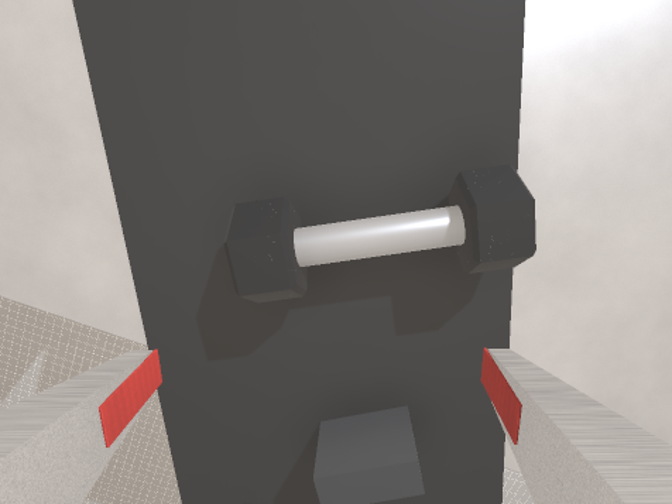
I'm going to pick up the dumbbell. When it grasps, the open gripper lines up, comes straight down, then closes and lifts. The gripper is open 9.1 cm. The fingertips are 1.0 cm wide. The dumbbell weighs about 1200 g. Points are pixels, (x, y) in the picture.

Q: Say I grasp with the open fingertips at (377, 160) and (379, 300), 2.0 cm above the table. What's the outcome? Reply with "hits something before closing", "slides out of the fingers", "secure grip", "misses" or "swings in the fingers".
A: secure grip
